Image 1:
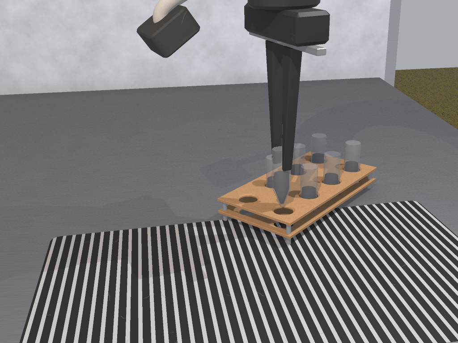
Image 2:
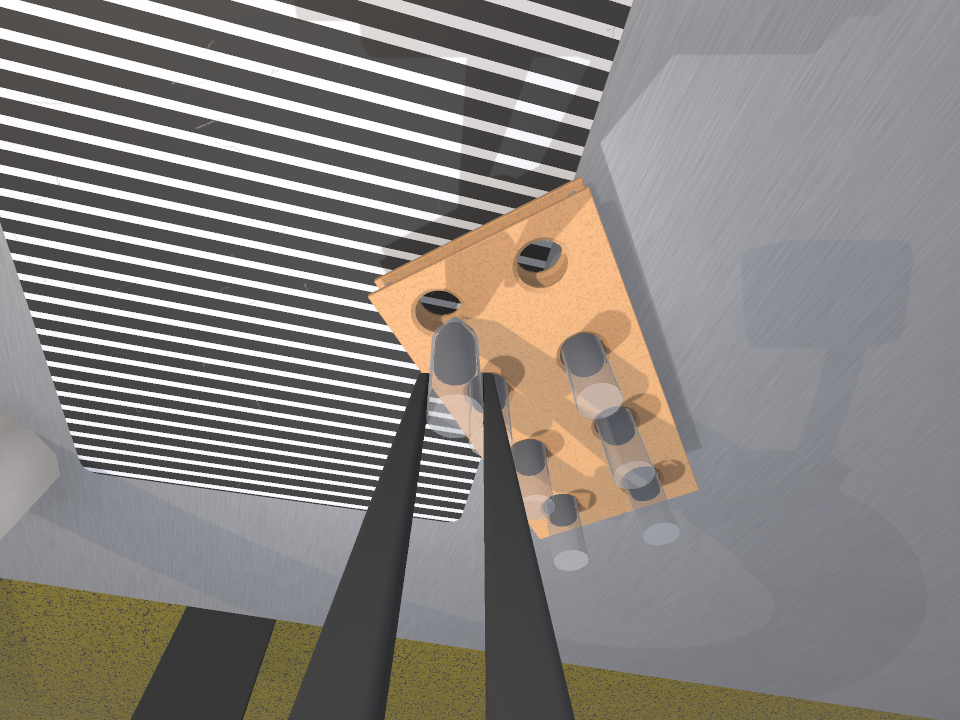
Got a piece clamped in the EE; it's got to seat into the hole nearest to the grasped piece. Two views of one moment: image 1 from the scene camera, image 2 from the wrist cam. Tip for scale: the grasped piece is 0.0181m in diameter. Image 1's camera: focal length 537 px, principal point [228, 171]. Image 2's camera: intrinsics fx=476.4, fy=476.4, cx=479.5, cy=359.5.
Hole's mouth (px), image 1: [283, 209]
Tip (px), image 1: [281, 203]
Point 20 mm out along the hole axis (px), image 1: [283, 192]
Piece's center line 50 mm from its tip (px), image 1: [281, 158]
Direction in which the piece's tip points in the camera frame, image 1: [0.05, 0.94, 0.35]
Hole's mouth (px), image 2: [439, 314]
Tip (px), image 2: [454, 321]
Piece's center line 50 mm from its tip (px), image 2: [455, 396]
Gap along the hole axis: 3.7 mm
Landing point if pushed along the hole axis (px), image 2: [455, 317]
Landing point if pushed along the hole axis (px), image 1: [281, 206]

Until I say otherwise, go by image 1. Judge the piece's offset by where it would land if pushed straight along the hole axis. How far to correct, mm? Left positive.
-1.8 mm

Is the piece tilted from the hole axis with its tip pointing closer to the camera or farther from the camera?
Closer

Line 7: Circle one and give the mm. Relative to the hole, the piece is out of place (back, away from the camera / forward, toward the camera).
Back, away from the camera, 6.5 mm
